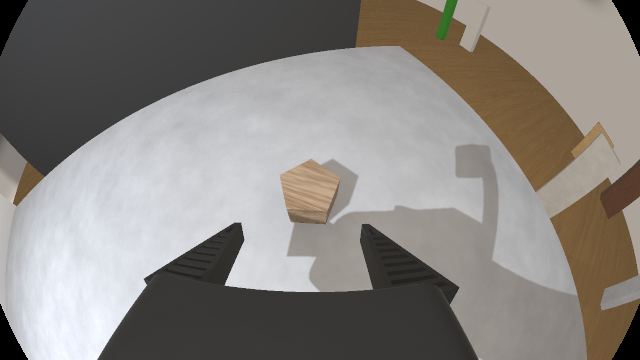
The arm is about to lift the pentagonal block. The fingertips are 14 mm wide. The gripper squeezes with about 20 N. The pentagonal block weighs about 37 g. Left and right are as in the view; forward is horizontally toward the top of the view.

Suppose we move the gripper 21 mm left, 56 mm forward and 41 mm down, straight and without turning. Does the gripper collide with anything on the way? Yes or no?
Yes

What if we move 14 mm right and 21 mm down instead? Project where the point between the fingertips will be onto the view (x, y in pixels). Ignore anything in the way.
[321, 241]

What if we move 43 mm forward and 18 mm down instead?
[304, 188]

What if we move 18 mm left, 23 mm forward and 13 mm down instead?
[278, 208]
